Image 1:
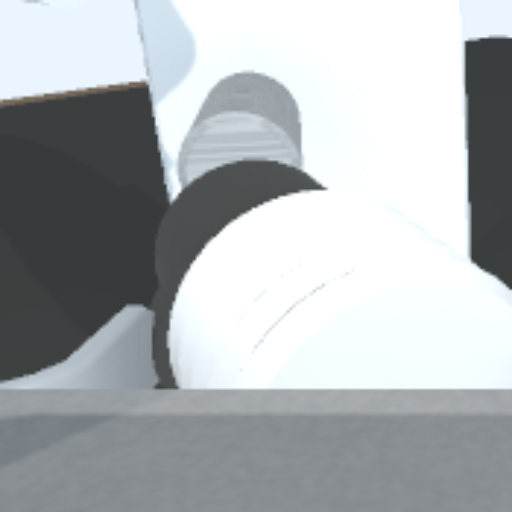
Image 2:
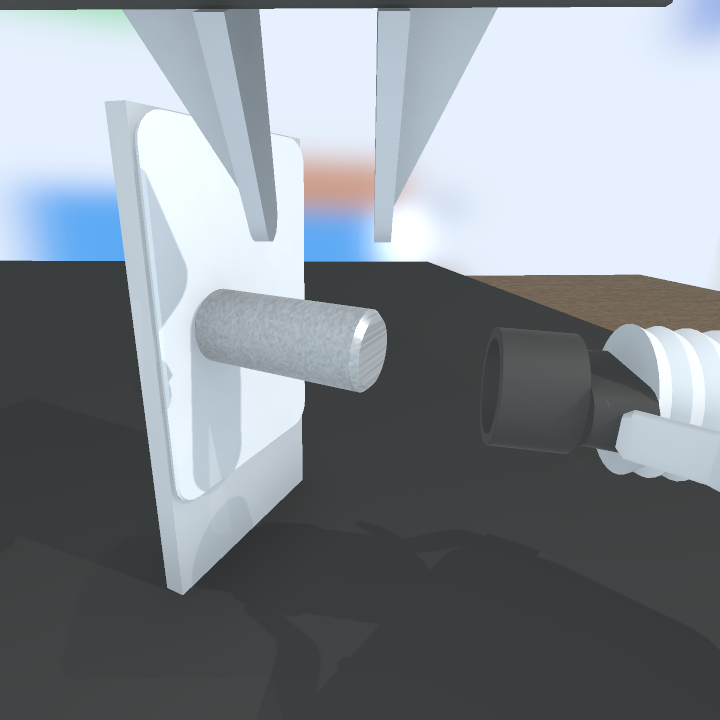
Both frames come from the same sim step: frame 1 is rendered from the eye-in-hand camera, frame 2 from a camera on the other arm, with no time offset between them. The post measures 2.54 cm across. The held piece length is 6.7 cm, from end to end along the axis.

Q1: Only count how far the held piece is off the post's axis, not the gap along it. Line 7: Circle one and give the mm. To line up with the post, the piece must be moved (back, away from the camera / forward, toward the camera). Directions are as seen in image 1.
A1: Forward, toward the camera, 4.0 mm
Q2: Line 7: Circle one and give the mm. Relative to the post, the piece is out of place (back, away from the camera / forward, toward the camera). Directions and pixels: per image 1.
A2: Back, away from the camera, 4.0 mm
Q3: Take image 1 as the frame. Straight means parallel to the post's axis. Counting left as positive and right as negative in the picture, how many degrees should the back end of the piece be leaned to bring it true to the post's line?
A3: 16.6°
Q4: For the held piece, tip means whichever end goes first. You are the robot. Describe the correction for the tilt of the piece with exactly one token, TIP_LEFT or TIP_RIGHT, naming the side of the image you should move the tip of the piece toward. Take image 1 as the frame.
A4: TIP_RIGHT
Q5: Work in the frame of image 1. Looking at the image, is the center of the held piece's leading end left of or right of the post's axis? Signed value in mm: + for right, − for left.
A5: 4.8
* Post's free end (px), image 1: [240, 174]
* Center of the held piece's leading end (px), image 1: [254, 250]
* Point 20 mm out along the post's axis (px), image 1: [234, 201]
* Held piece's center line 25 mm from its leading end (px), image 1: [298, 302]
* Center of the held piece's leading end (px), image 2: [489, 385]
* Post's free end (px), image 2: [373, 352]
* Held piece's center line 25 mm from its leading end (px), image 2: [582, 394]
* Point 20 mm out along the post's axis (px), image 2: [438, 363]
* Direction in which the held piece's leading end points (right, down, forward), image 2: [-0.99, -0.09, 0.11]
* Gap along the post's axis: 34.3 mm
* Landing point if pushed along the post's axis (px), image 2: [377, 364]
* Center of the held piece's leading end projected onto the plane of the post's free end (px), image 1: [261, 196]
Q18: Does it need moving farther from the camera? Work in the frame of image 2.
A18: No.
